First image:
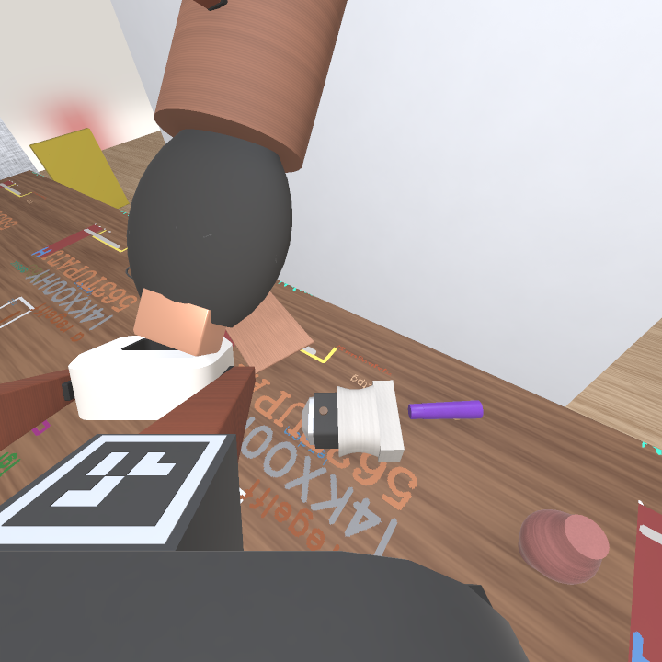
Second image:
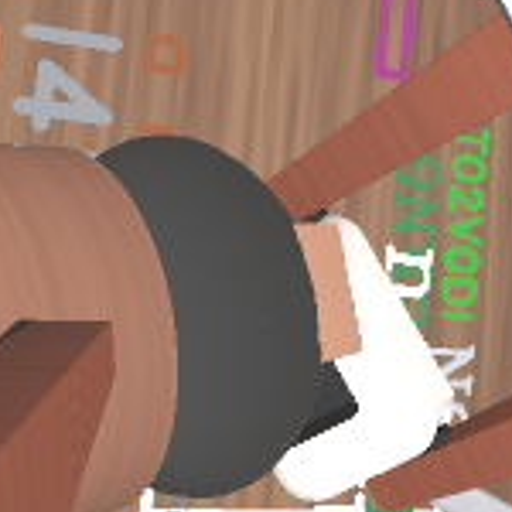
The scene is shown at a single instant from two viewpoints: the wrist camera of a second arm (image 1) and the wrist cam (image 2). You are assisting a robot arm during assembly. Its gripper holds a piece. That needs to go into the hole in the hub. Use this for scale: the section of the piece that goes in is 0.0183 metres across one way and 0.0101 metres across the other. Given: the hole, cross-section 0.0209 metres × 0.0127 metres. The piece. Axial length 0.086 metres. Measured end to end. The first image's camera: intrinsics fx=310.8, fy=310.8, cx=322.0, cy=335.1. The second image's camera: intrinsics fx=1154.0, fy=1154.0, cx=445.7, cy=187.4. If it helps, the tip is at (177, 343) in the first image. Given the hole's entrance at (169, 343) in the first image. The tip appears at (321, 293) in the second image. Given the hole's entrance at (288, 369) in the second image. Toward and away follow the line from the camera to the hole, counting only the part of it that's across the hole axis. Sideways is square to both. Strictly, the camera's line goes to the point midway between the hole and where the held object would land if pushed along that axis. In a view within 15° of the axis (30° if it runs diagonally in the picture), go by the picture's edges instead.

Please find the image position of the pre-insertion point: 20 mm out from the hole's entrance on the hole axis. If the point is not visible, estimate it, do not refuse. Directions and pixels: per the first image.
(160, 273)
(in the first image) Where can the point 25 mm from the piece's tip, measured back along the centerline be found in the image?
(202, 246)
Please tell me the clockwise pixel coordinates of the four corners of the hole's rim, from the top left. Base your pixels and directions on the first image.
(119, 349), (145, 337), (212, 337), (196, 349)
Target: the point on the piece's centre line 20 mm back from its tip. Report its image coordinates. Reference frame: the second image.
(242, 304)
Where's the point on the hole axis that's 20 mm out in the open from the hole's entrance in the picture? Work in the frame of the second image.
(246, 421)
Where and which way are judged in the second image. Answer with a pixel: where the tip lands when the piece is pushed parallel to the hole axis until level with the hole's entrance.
(327, 287)
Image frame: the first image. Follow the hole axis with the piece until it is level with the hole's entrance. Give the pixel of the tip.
(179, 355)
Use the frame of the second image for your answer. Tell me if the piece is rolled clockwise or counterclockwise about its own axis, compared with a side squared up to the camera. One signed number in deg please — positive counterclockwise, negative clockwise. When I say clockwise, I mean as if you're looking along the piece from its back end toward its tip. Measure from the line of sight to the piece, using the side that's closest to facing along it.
5
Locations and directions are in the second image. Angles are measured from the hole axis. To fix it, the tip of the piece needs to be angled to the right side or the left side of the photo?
It needs to be angled to the left side.
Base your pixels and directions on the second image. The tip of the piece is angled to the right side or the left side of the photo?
It is angled to the right side.
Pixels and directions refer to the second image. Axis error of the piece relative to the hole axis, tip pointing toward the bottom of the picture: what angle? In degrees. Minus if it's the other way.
11
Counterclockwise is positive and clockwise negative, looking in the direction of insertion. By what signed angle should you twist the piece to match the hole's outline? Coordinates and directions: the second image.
+13°
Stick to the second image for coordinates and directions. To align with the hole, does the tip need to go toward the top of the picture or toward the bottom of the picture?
down
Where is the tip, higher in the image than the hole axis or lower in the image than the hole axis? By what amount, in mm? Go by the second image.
12.5 mm higher
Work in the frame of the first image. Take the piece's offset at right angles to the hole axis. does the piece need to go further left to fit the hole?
yes
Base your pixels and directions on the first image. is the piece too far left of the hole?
no
